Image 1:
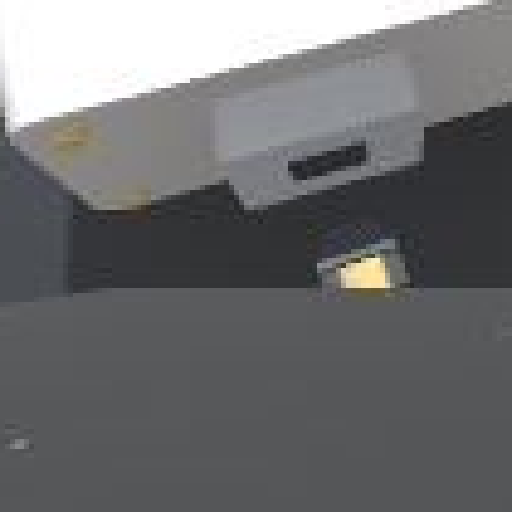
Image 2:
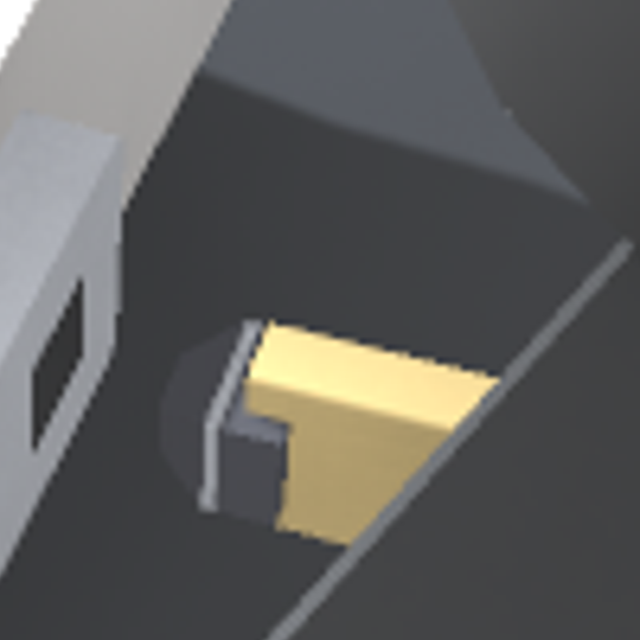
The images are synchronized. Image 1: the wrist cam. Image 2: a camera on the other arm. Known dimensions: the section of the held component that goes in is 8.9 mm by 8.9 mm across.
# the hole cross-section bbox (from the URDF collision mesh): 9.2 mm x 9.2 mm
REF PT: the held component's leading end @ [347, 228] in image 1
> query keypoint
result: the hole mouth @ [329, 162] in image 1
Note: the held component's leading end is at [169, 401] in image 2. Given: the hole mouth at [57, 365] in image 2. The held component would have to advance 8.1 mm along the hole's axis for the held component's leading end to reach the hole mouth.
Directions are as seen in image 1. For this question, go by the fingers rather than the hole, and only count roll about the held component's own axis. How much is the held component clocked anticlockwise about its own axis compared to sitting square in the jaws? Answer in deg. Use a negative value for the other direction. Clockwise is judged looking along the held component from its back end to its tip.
0
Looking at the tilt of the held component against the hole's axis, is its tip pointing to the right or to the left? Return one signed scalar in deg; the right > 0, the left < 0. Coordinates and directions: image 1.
-2
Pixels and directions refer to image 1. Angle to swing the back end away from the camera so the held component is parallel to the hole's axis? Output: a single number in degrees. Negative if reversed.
3
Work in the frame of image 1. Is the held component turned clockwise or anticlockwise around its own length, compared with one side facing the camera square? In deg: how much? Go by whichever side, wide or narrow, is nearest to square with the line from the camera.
Unclear from this view: probably between 8° clockwise and 21° anticlockwise. I'd look again from closer, or from another side.
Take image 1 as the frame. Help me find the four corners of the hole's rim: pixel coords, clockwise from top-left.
[286, 163], [365, 141], [368, 162], [294, 183]
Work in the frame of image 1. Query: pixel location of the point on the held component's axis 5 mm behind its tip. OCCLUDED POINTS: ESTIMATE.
[360, 269]
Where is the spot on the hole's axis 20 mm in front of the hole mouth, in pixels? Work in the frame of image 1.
[375, 330]
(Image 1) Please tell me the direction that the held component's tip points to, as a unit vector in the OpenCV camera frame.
[-0.32, -0.90, 0.30]
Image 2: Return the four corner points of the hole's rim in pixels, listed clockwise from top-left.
[84, 270], [82, 358], [31, 457], [30, 373]
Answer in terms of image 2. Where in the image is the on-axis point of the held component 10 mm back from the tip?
[316, 438]
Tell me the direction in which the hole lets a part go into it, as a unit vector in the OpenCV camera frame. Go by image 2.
[-0.91, -0.34, 0.22]
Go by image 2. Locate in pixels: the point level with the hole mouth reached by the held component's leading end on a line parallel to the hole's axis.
[57, 365]
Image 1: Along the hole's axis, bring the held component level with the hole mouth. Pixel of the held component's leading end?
[329, 162]
